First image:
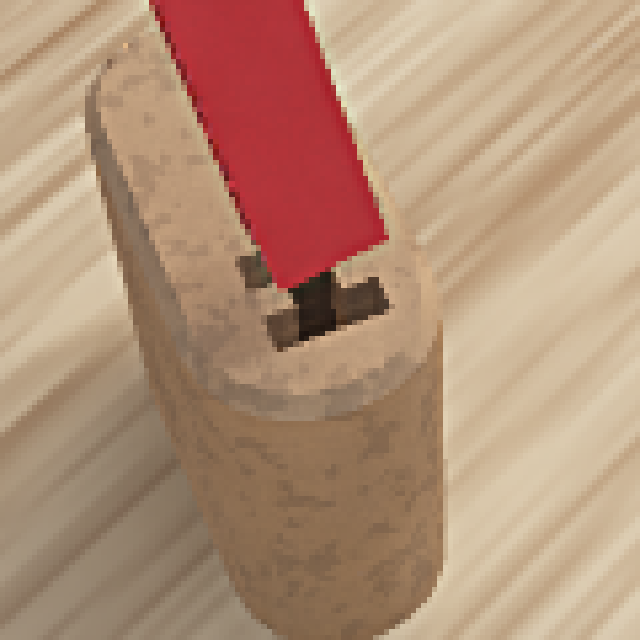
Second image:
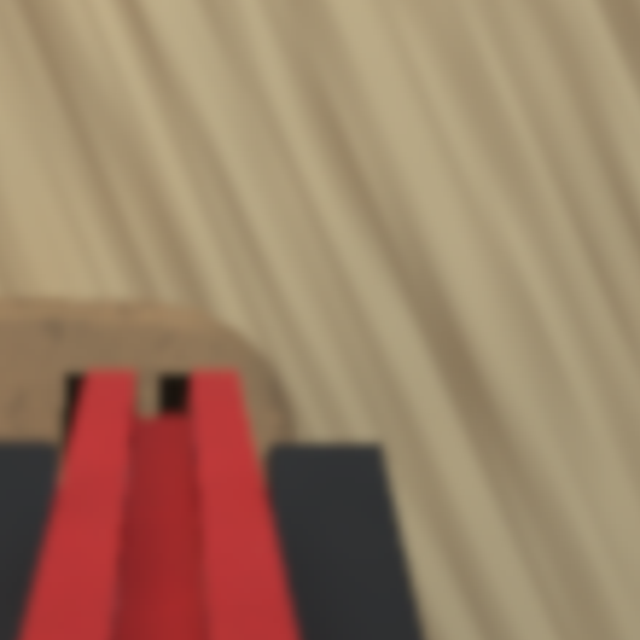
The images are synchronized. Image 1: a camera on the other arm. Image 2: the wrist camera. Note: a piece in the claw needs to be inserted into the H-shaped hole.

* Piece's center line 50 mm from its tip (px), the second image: [160, 596]

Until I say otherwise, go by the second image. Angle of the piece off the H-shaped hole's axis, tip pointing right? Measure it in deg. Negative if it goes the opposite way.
14.3

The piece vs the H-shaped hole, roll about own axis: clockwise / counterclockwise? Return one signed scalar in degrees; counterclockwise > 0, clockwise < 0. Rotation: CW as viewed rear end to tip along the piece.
1.0

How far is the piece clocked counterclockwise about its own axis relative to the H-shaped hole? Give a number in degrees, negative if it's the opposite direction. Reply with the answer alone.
1.0
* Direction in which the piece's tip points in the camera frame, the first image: [0.24, 0.67, 0.71]
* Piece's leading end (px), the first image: [314, 232]
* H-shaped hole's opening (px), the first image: [312, 284]
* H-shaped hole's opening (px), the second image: [137, 447]
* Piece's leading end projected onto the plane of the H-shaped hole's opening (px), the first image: [319, 281]
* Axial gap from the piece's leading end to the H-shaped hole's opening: 7.5 mm
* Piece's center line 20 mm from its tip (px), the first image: [247, 60]
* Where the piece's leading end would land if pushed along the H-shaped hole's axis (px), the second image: [137, 438]
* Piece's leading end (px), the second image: [162, 441]

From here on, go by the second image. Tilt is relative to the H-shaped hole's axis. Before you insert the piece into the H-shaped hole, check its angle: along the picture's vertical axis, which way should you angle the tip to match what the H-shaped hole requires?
Down

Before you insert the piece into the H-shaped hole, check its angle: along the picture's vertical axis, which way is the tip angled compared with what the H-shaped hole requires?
Up

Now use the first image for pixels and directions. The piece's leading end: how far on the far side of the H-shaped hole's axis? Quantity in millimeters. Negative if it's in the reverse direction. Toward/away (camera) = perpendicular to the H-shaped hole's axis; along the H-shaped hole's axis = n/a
0.2
